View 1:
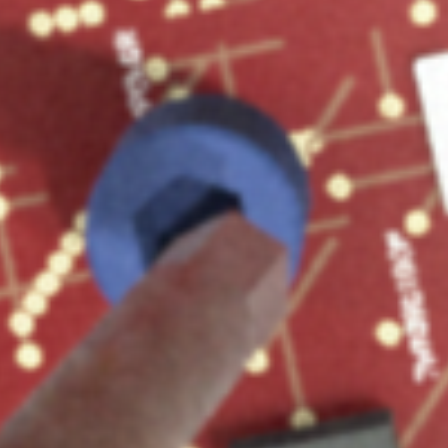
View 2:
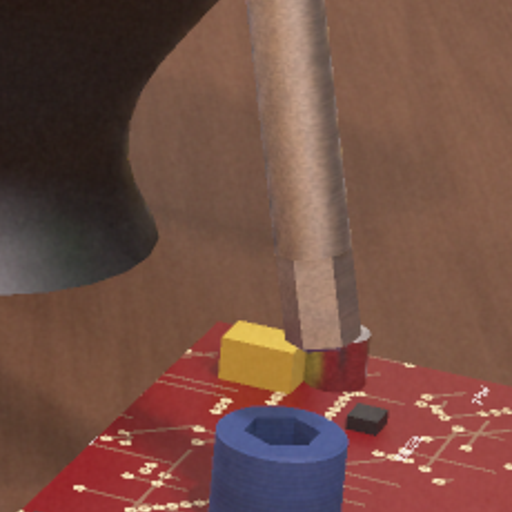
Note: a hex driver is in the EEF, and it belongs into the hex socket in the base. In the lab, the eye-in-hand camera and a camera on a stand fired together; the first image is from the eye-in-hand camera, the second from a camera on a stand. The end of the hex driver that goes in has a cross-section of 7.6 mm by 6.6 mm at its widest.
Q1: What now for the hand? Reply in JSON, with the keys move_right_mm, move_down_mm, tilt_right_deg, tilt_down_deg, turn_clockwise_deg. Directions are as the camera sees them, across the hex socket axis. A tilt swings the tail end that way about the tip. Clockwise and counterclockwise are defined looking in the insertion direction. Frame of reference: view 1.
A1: {"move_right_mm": -3.4, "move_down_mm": 0.6, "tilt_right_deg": 11, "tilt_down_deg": -3, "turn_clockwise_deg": -13}
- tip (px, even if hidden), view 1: x=235, y=272
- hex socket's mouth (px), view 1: x=192, y=235
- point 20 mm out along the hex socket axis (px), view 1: x=160, y=325
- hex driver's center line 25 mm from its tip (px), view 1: x=104, y=427
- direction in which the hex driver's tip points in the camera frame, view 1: [0.22, -0.09, 0.97]
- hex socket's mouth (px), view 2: x=282, y=431
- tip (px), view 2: x=323, y=341
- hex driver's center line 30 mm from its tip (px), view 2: x=291, y=57
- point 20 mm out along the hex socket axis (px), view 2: x=299, y=249
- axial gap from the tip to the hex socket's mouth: 10.8 mm
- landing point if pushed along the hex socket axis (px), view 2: x=314, y=439
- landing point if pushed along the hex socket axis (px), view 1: x=249, y=226
